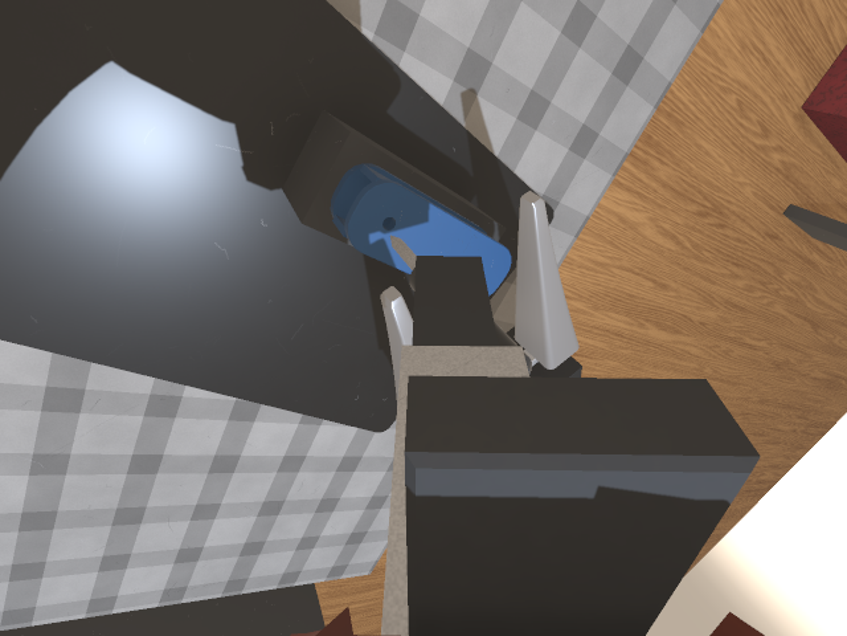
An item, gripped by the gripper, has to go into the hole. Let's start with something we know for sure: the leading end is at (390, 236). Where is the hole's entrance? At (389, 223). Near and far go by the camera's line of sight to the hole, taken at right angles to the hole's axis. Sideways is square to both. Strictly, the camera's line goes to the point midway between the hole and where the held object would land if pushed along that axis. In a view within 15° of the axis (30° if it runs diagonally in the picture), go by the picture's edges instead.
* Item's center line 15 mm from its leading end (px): (405, 253)
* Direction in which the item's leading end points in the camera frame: [-0.41, -0.54, 0.74]
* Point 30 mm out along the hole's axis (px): (419, 255)
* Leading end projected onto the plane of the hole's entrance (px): (381, 225)
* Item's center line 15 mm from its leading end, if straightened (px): (405, 252)

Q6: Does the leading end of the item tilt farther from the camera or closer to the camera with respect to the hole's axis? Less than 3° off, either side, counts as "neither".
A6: neither

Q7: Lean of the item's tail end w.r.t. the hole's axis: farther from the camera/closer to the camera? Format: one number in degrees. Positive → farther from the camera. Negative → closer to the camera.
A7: 1
